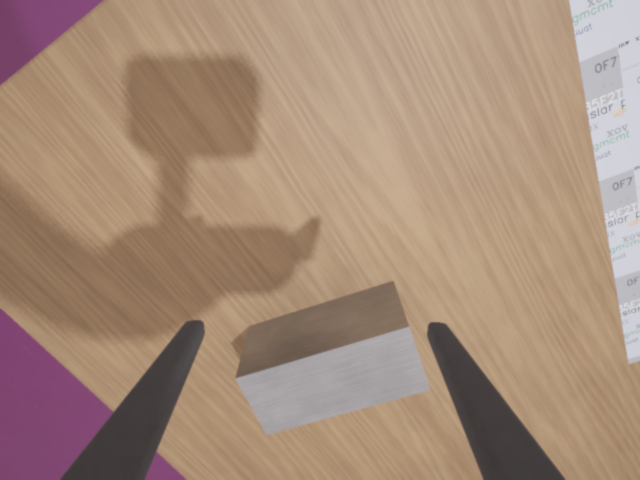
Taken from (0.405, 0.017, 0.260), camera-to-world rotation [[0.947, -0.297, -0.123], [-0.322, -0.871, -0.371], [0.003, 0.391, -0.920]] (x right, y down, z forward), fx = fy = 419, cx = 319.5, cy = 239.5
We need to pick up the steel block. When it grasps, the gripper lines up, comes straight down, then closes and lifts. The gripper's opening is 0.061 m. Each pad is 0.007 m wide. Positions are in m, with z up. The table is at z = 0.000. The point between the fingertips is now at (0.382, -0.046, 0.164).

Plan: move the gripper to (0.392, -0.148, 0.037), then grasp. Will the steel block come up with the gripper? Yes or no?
No

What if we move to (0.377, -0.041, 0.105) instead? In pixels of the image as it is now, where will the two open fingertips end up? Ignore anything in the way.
(222, 234) and (375, 236)

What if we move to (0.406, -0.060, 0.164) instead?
(301, 344) and (519, 345)
